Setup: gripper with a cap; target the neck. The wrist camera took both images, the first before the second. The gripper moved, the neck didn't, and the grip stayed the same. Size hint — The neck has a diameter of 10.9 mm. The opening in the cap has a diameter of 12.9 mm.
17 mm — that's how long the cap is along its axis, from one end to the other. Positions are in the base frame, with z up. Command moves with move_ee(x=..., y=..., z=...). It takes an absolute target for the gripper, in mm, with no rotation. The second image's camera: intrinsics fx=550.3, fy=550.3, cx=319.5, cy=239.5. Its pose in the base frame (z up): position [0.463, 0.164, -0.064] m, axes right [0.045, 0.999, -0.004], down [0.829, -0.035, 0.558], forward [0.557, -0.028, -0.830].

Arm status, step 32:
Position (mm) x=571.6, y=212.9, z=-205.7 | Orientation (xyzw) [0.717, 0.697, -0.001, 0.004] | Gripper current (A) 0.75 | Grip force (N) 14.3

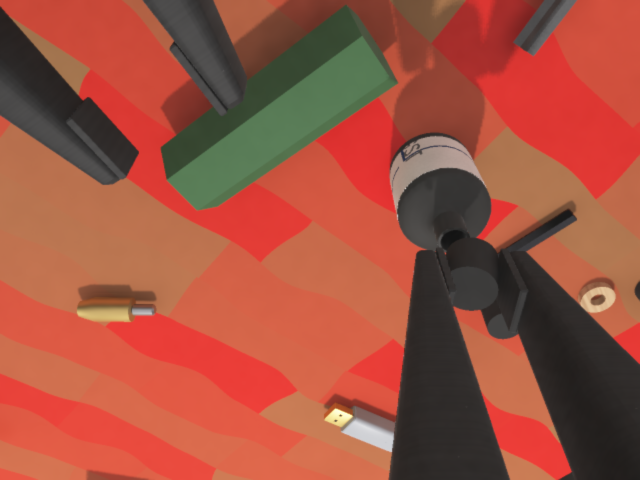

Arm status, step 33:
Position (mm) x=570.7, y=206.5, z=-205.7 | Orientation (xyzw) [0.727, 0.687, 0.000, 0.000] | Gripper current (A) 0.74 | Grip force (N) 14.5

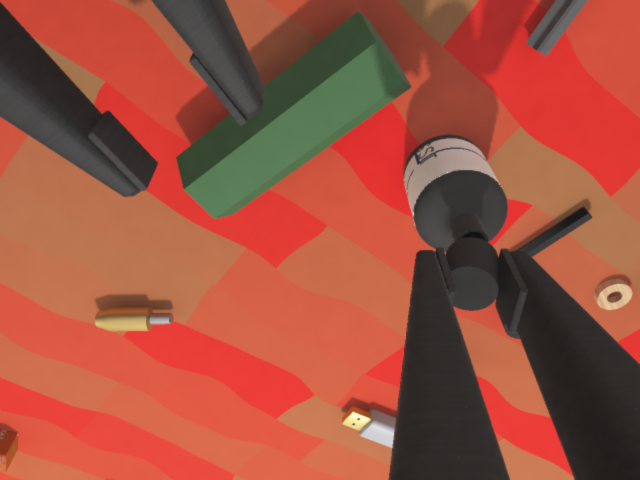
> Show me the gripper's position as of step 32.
x=571.6, y=212.9, z=-205.7
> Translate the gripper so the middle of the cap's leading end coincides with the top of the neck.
move_ee(x=569.3, y=208.2, z=-212.7)
